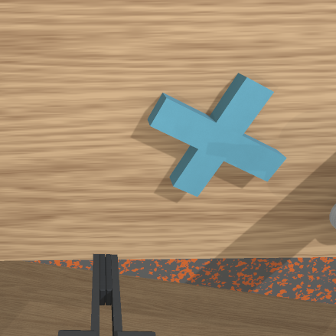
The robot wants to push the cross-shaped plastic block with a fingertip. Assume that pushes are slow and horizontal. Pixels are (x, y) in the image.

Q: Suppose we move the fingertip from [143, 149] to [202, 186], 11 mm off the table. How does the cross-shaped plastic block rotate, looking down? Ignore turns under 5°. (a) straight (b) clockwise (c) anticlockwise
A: c
